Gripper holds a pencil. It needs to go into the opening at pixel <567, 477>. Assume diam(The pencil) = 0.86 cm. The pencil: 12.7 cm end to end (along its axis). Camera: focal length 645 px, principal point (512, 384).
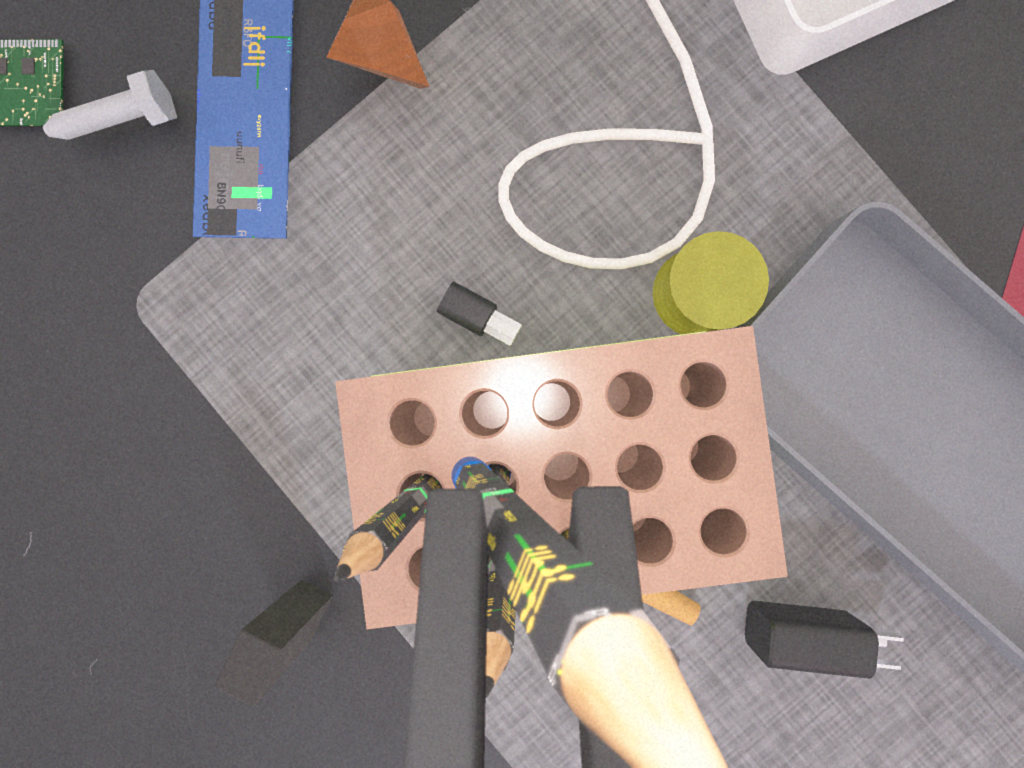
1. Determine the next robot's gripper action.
Tilt the pencil's rear end 10° left, pivoting on its leading end. Shift the pencil 25.0 mm right and 5.5 mm down in the image. Then slide it straight in.
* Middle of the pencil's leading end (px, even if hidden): (469, 474)
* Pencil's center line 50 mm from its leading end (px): (497, 512)
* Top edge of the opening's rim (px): (566, 454)
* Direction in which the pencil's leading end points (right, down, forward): [-0.15, 0.02, 0.99]

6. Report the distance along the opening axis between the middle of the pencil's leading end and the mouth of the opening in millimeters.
Hard to tell when looking along the axis: probably 29 to 49 mm. A side view would settle it.
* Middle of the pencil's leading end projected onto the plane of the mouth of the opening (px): (481, 458)
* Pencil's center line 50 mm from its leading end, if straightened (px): (441, 515)
